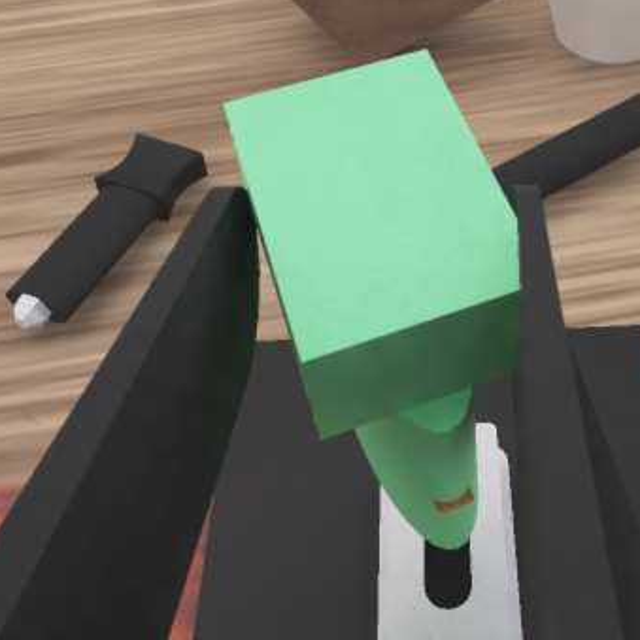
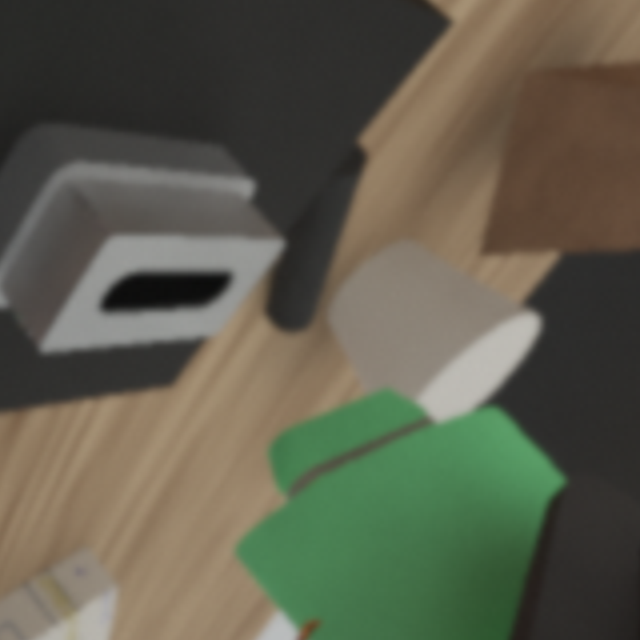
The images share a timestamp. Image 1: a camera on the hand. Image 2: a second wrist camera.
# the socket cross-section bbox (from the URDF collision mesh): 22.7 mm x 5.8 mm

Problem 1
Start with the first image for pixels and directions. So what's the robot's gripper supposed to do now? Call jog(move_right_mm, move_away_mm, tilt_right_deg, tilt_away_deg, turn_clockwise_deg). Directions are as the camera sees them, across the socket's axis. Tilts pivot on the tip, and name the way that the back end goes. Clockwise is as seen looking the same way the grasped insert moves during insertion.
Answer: jog(4.9, -0.3, 1, 3, 18)

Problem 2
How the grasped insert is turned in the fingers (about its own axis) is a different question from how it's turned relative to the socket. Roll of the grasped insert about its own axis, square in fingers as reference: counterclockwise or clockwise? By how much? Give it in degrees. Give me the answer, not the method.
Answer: Counterclockwise, 21°

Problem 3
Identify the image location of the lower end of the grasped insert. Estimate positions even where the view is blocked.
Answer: (404, 426)

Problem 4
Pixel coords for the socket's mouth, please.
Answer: (446, 526)

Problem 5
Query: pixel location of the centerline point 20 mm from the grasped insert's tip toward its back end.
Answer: (393, 339)

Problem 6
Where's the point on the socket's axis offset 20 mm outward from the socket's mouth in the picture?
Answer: (443, 451)

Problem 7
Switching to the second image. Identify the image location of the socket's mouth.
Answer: (170, 291)

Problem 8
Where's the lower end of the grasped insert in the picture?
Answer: (331, 420)

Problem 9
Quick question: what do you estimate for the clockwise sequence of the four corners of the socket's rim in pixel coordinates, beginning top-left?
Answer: (120, 273), (238, 272), (213, 306), (94, 313)

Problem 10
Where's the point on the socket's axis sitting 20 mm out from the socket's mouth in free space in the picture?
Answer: (272, 413)

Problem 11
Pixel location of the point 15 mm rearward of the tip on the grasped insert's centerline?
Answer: (419, 521)

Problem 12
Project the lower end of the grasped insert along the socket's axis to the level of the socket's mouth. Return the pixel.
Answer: (193, 259)

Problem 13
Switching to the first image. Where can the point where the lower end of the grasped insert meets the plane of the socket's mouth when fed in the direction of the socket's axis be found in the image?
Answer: (412, 527)

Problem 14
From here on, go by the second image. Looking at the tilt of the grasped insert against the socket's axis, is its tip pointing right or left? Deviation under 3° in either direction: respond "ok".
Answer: ok
